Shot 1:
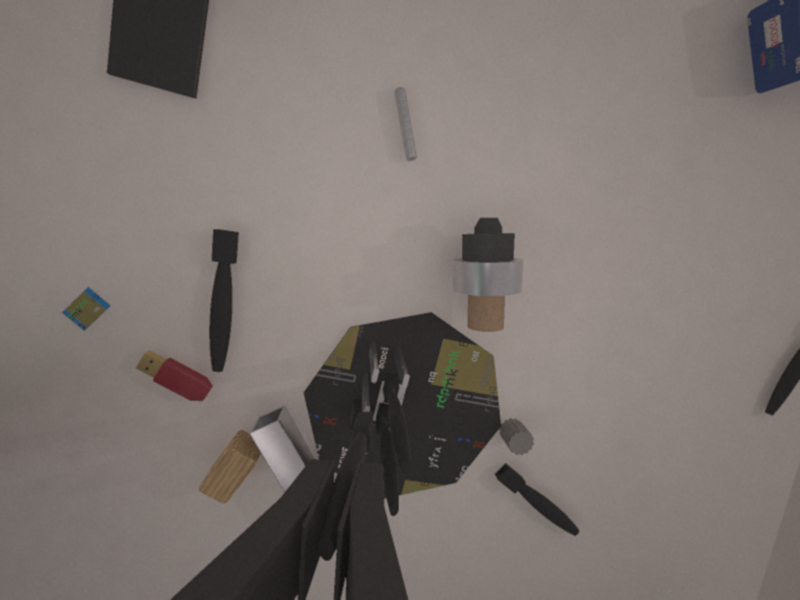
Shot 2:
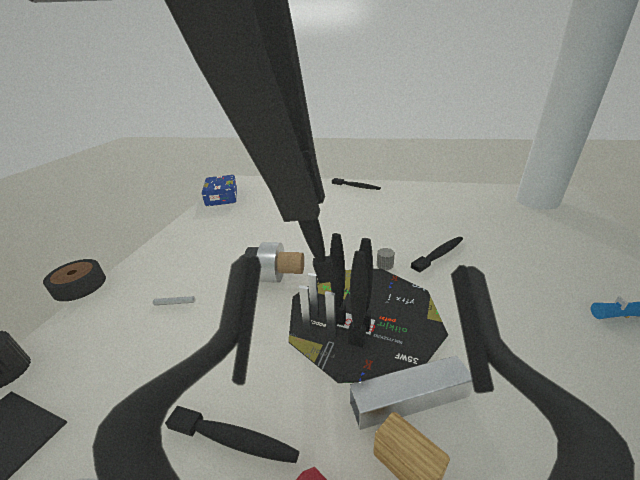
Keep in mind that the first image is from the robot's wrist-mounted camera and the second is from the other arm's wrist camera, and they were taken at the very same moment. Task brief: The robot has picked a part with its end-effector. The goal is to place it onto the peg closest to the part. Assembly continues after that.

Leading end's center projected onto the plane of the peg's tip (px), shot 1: (366, 410)
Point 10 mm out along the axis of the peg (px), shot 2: (329, 282)

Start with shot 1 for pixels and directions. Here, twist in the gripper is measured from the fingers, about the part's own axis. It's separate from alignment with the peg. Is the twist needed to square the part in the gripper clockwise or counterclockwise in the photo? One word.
clockwise

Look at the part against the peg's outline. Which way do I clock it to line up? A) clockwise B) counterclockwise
A

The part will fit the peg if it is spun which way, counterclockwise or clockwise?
clockwise

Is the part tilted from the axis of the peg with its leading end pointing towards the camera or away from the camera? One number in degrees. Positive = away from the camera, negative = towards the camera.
10.4

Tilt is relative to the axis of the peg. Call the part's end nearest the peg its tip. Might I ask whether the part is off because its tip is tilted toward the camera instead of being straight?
No
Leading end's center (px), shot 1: (366, 423)
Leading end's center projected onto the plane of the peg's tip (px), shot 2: (328, 293)

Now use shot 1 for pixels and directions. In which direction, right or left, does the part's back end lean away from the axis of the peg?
Left

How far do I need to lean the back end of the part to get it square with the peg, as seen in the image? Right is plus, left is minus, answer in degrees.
7.5°
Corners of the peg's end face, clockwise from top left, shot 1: (365, 405), (370, 406), (367, 419), (362, 418)
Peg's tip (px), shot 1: (366, 412)
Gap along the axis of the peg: 13.3 mm
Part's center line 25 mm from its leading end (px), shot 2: (318, 253)
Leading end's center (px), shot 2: (327, 279)
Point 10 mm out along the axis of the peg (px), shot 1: (366, 422)
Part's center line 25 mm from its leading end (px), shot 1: (359, 444)
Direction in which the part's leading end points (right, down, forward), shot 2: [0.24, 0.75, 0.62]
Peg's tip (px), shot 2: (330, 293)
